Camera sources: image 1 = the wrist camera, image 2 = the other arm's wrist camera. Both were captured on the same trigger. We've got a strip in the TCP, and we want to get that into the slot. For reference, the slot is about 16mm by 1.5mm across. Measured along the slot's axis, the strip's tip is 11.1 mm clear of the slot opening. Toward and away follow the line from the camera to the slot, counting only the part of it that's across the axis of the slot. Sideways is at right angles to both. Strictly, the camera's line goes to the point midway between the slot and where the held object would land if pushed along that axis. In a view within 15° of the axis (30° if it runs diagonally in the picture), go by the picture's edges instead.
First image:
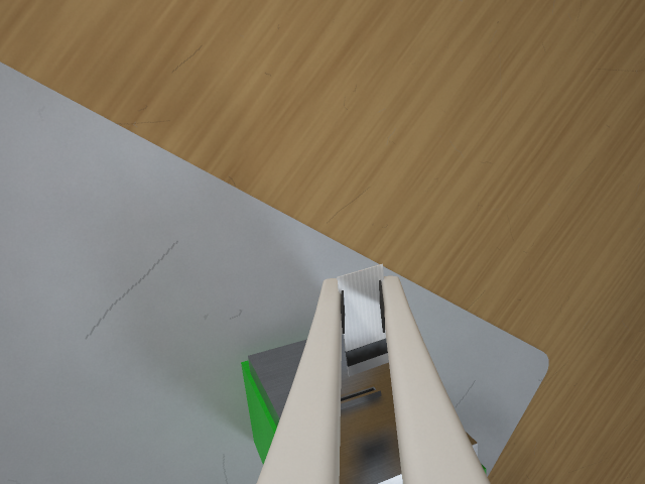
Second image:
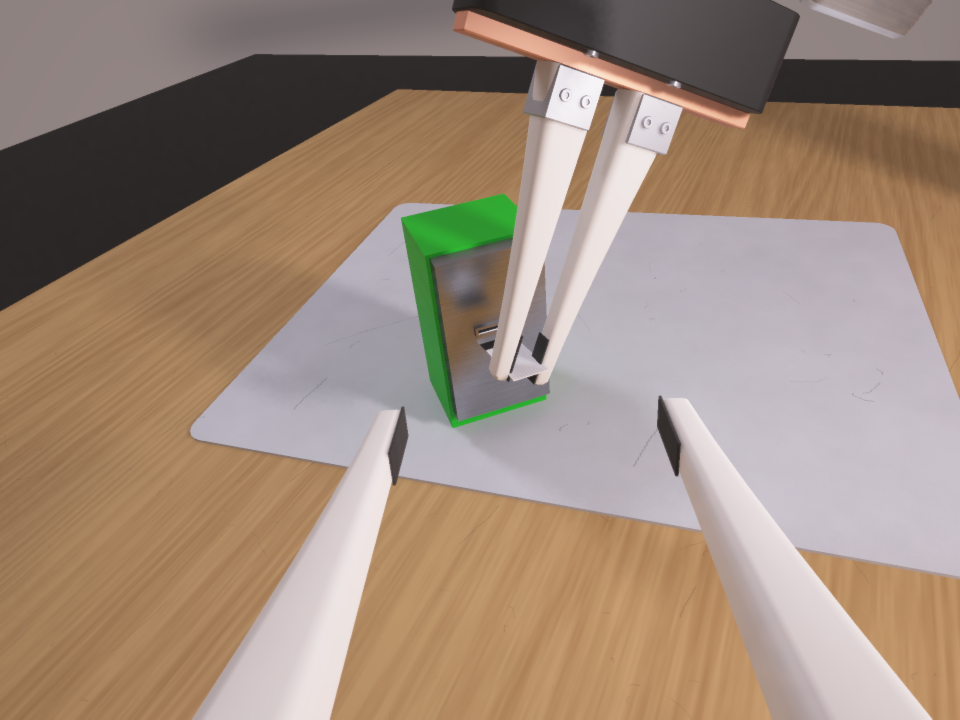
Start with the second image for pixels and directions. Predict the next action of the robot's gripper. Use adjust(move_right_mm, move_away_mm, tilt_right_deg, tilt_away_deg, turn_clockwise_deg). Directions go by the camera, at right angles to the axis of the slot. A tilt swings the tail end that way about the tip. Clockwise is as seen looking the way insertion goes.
adjust(3.0, 5.6, -6, 4, -2)

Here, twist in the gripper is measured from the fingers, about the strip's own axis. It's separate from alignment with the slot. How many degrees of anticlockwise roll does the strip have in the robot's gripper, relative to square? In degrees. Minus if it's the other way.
23.8

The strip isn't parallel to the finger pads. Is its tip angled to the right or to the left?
left
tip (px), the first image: (369, 368)
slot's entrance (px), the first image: (353, 395)
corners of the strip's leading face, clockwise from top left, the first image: (348, 375), (389, 360), (390, 361), (349, 376)
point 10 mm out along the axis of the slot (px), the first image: (351, 369)
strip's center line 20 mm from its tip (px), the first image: (364, 318)
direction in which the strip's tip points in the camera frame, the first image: [0.12, 0.90, 0.41]
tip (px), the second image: (493, 336)
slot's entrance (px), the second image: (495, 327)
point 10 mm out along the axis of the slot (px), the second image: (503, 339)
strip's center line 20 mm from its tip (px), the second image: (512, 356)
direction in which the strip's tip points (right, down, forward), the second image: [-0.38, -0.43, 0.82]
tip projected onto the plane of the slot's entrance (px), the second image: (484, 323)
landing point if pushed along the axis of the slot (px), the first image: (371, 396)

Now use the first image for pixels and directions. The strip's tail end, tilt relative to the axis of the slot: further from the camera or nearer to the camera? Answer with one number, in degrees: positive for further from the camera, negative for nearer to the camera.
-7.4

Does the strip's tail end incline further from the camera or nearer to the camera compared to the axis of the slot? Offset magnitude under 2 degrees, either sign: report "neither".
nearer

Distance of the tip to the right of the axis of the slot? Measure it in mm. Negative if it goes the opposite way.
6.1

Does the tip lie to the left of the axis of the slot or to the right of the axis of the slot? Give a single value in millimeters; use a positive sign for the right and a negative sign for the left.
6.1
